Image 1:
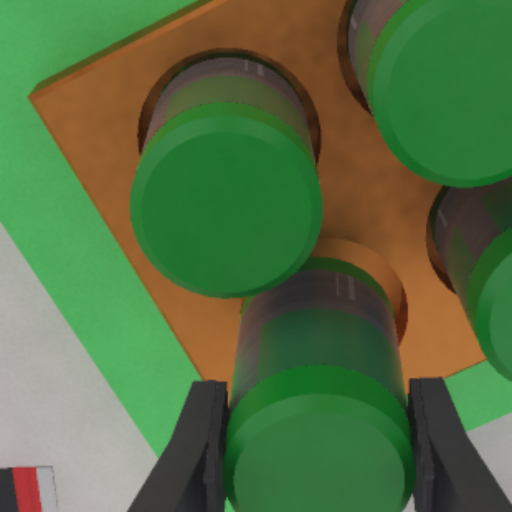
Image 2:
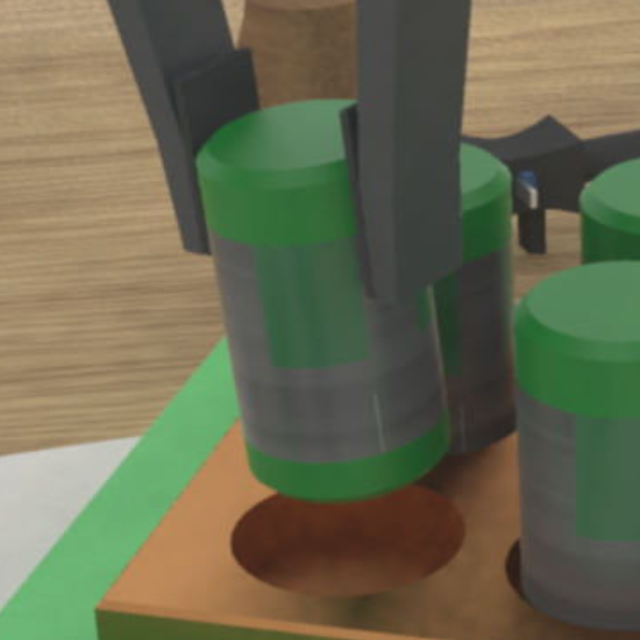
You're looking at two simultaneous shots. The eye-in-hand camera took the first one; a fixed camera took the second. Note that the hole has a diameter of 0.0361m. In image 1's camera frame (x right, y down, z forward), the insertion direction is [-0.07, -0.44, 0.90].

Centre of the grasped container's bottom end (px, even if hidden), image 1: (317, 321)
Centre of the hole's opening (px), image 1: (324, 317)
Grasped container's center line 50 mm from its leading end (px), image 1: (319, 470)
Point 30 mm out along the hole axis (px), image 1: (335, 385)
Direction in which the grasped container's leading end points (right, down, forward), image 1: [-0.01, -0.49, 0.87]
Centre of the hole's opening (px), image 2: (347, 534)
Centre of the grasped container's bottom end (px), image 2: (351, 458)
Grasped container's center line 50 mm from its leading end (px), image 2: (304, 155)
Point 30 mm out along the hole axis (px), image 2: (336, 357)
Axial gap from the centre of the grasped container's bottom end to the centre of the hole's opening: 10.7 mm
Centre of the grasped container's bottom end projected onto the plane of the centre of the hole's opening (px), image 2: (354, 519)
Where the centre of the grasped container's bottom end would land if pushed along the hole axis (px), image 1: (313, 300)

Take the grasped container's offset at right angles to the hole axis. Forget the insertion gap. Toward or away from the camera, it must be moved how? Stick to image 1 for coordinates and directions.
Away from the camera

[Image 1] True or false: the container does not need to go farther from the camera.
False

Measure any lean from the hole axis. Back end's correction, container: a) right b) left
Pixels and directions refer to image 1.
a

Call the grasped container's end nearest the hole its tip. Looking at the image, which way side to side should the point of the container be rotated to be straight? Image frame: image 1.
Left

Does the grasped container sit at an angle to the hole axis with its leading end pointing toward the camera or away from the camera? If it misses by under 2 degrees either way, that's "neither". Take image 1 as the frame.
Toward

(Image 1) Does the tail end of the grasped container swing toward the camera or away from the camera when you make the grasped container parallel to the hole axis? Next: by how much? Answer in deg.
Toward, 3 degrees
